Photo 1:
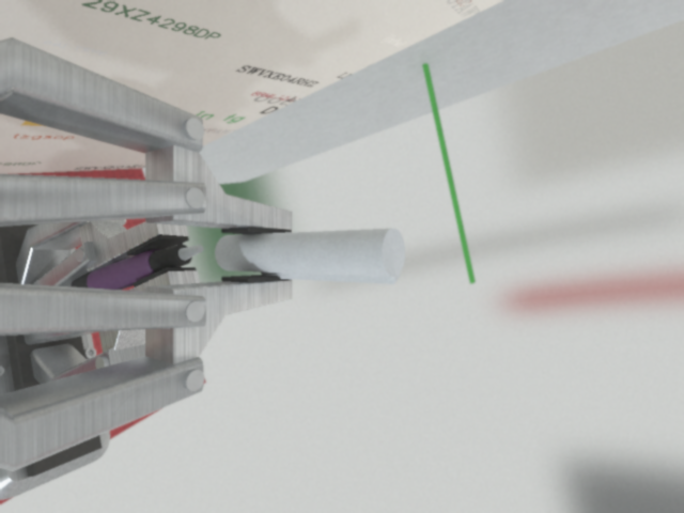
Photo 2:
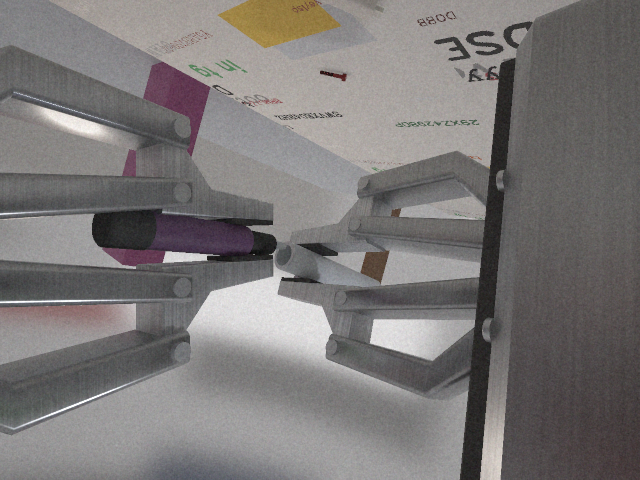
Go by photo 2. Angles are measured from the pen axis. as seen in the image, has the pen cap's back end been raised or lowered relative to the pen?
it's been lowered.
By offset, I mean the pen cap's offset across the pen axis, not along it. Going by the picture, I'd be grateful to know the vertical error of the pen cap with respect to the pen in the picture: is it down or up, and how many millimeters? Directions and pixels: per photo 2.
Down, 3.1 mm
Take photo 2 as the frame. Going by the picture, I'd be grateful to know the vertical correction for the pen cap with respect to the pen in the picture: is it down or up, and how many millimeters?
Up, 3.1 mm
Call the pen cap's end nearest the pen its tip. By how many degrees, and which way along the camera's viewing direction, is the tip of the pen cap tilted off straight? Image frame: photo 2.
9.7° away from the camera
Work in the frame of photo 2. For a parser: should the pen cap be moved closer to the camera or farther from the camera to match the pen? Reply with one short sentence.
It should be moved closer to the camera.
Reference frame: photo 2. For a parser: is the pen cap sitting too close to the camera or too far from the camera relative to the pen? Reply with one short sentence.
It is too far from the camera.
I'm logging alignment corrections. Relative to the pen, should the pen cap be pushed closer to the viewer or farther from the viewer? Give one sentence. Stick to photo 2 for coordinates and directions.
It should be pushed closer to the viewer.
